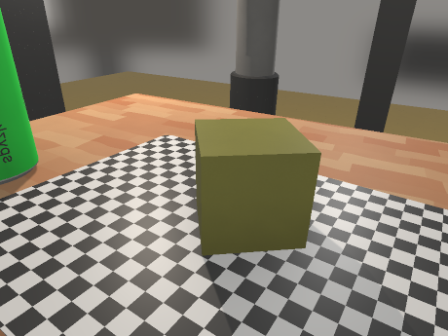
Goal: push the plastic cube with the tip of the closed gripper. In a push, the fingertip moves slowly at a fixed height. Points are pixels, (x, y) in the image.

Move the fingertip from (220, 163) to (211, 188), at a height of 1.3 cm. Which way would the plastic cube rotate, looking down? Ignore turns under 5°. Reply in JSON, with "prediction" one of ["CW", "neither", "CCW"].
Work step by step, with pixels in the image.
In the image, it goes mostly down.
The center of mass is at (247, 180). Projected to the push's height, it's at (245, 202).
The push's line passes left of the center of mass.
Pushing down, left of the center of mass, turns it counterclockwise.
Answer: {"prediction": "CCW"}
